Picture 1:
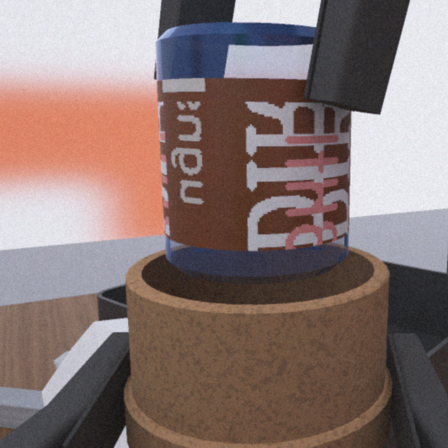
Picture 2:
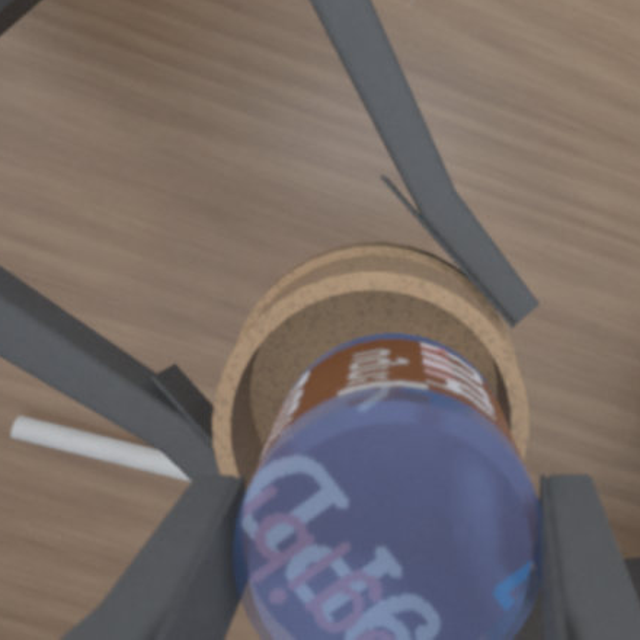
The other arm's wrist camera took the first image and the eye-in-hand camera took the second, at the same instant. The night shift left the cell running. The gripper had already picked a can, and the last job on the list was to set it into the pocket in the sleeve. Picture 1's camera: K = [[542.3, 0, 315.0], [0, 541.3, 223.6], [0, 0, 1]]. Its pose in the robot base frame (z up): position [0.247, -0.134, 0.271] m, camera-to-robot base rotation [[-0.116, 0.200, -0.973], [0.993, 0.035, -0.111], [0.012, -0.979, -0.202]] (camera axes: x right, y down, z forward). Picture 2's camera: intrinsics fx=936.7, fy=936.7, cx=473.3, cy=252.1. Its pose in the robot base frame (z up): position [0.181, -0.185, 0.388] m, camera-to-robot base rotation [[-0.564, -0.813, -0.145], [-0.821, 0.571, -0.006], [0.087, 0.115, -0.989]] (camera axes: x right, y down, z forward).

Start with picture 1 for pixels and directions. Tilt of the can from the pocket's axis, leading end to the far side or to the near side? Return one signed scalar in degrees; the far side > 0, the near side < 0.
0
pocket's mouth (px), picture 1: (260, 265)
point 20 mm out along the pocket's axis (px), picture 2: (370, 471)
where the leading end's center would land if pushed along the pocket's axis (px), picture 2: (391, 441)
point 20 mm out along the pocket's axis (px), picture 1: (259, 164)
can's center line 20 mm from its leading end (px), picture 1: (257, 161)
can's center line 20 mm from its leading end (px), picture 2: (391, 486)
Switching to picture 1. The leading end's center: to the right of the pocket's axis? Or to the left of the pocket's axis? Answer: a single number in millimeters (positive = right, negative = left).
0
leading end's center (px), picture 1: (258, 259)
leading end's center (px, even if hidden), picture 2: (391, 442)
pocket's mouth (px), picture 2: (372, 428)
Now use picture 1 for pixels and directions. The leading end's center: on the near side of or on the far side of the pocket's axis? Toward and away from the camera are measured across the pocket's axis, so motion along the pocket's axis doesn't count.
far side
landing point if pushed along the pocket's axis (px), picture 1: (258, 260)
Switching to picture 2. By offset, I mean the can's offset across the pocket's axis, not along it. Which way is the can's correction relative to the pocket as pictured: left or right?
Left
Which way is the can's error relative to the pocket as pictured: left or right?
Right
